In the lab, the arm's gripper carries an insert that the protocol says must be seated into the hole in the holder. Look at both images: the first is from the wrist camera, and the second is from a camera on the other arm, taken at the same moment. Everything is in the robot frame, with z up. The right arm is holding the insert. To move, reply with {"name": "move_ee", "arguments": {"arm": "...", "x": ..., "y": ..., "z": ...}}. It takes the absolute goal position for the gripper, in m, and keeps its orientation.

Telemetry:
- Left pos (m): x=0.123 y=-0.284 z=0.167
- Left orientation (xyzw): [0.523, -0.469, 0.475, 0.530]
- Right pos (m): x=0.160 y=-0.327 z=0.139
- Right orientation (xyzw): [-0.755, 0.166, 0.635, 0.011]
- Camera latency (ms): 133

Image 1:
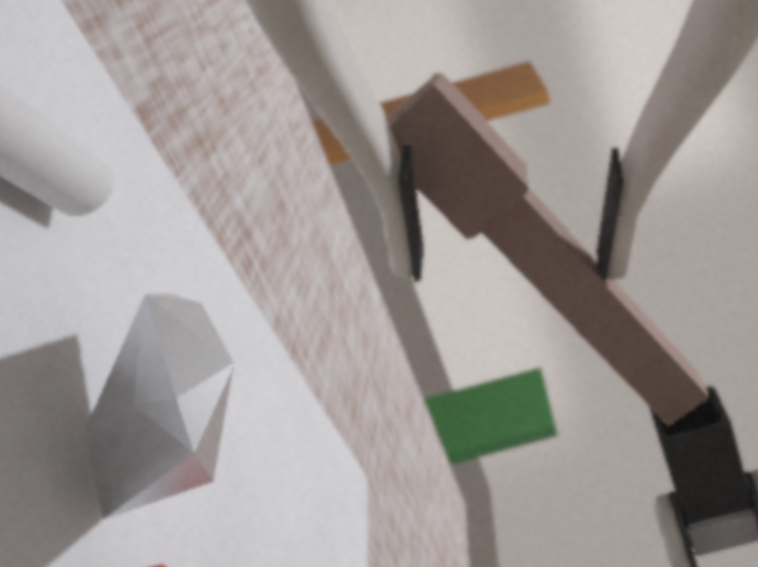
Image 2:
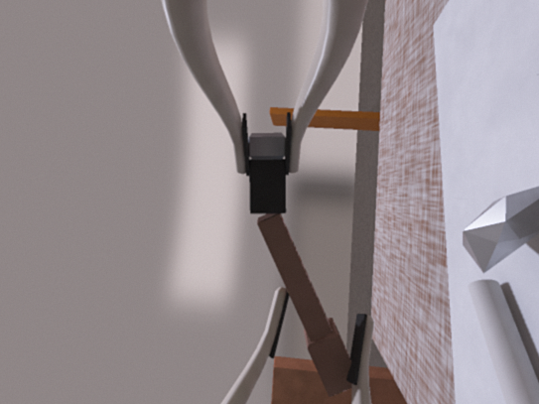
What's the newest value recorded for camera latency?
133 ms

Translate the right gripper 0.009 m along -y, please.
{"name": "move_ee", "arguments": {"arm": "right", "x": 0.160, "y": -0.336, "z": 0.139}}
